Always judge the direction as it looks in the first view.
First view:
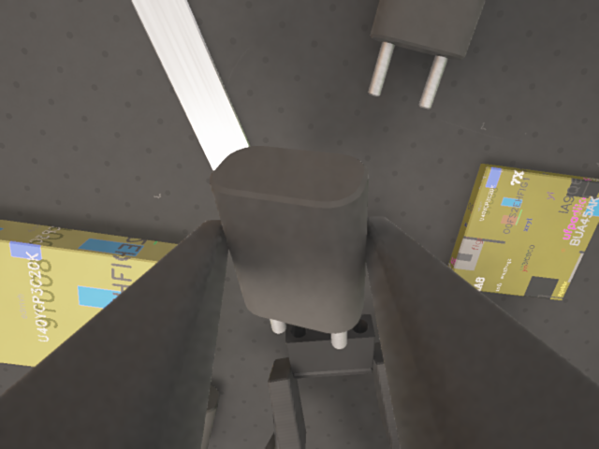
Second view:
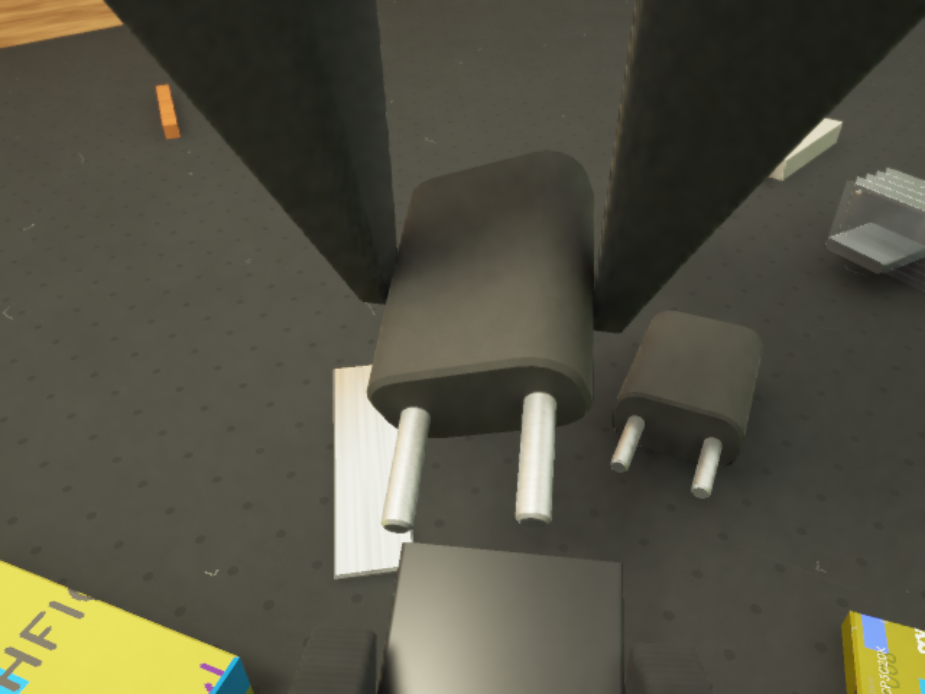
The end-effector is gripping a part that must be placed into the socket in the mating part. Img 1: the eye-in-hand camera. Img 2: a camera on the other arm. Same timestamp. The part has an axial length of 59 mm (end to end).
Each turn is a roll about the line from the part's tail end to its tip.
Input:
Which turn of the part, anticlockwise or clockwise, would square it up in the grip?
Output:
Anticlockwise
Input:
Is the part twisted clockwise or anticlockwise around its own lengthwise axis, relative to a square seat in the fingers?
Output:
Clockwise
